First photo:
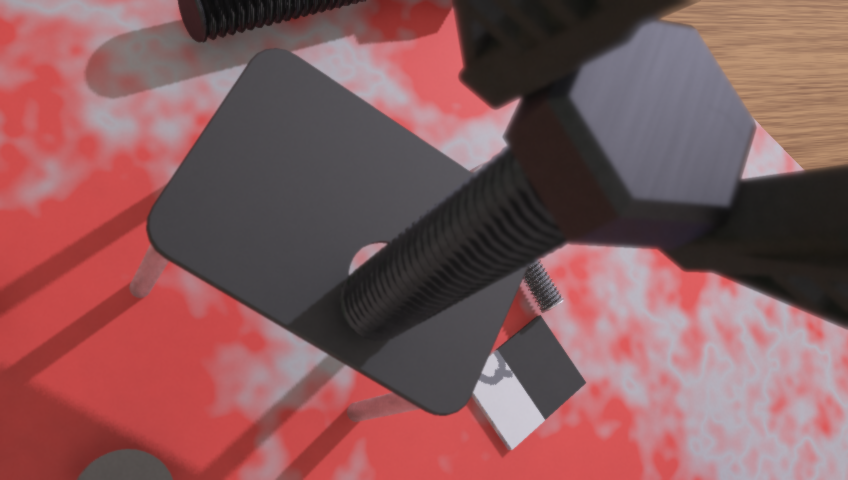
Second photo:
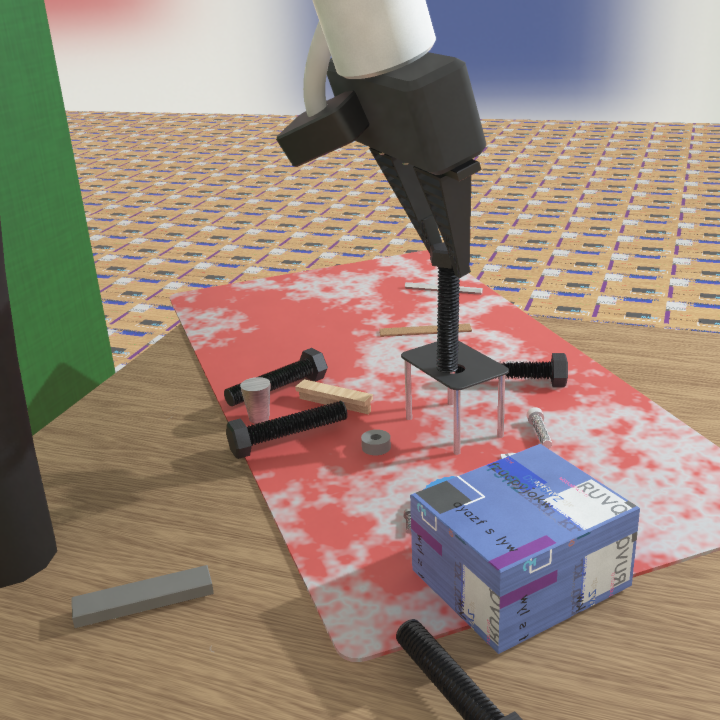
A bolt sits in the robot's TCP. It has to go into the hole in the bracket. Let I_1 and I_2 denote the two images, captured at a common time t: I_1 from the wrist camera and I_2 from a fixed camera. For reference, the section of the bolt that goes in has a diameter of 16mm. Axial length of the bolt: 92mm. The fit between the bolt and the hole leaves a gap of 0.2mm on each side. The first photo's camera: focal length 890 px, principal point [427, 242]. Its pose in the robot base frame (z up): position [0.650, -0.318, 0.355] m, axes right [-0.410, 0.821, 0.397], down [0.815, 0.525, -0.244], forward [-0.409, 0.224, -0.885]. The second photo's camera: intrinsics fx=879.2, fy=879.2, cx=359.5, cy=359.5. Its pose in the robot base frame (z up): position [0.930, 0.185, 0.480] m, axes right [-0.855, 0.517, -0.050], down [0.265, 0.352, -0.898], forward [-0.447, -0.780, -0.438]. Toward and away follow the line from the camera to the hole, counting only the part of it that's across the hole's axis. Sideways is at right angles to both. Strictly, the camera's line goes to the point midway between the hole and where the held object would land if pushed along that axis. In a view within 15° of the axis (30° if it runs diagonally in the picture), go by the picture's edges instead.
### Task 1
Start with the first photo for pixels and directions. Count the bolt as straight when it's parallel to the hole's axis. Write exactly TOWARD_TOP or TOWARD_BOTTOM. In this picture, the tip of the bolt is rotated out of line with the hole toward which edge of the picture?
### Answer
TOWARD_BOTTOM
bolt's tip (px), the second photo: [447, 368]
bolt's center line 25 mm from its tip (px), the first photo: [425, 270]
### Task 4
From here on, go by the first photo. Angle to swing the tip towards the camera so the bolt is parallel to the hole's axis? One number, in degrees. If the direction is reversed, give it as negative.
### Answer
-2
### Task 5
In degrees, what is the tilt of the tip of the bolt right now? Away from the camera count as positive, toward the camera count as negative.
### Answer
-2°
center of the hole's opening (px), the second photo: [454, 368]
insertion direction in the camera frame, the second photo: [0.05, 0.90, 0.44]
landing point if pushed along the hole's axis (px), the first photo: [372, 304]
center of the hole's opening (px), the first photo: [386, 279]
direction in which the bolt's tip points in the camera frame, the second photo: [0.02, 0.92, 0.40]
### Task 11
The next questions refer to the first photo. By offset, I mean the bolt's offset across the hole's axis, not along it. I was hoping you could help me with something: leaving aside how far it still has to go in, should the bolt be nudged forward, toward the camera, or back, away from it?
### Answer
back
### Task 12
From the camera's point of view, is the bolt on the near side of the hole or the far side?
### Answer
The near side.
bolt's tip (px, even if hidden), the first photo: [375, 303]
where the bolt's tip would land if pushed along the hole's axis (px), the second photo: [447, 370]
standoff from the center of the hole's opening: 1.7 mm
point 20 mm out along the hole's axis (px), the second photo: [454, 343]
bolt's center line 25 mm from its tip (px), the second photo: [447, 336]
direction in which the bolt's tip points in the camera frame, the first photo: [-0.40, 0.29, 0.87]
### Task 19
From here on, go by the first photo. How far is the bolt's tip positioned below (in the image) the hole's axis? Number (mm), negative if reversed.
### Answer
3.1
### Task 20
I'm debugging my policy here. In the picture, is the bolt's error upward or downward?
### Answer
Downward
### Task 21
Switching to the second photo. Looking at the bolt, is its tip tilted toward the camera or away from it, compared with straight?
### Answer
toward
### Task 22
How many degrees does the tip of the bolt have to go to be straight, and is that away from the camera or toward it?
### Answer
2°, away from the camera
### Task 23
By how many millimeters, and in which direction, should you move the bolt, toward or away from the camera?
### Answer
3.5 mm away from the camera
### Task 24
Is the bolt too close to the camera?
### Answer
Yes.
